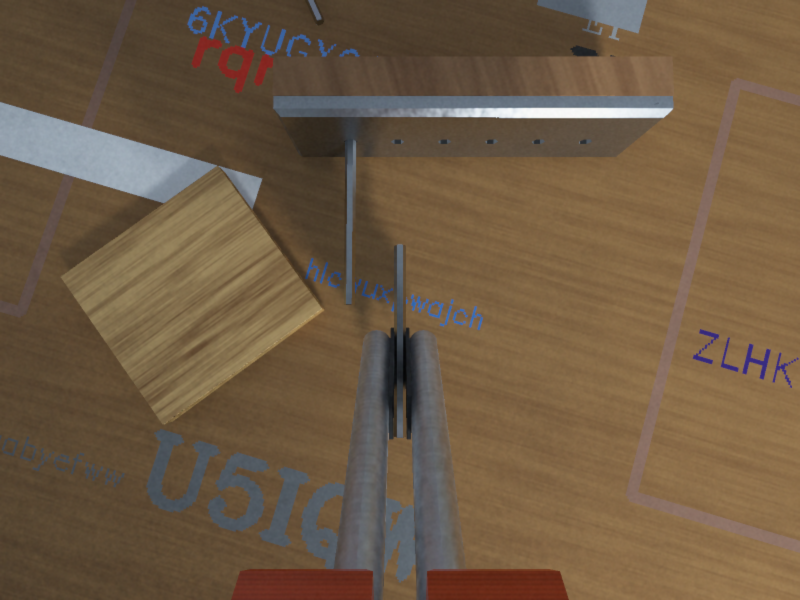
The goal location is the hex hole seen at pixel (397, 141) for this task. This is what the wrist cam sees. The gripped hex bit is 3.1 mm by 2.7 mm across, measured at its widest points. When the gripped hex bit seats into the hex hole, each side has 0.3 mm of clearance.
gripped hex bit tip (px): (400,245)
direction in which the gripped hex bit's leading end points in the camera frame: [0.00, -1.00, 0.08]
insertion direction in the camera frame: [0.00, -1.00, 0.07]
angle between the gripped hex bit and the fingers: 59°
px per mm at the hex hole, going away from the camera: 1.4
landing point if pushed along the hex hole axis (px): (400,132)
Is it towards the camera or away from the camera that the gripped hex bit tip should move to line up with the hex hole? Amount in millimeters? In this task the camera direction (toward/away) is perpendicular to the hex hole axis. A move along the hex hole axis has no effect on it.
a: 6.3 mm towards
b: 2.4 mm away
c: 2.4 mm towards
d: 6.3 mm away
d
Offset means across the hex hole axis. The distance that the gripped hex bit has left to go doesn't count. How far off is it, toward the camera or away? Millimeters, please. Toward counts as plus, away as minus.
+6.3 mm
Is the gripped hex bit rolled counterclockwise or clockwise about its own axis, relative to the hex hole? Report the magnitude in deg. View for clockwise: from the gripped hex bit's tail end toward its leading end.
Can't tell exactly from this view: somewhere between 17° clockwise and 24° counterclockwise. A closer look or another angle would help.
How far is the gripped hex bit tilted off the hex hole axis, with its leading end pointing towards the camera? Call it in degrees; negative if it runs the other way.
-1
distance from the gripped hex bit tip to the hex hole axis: 6.4 mm
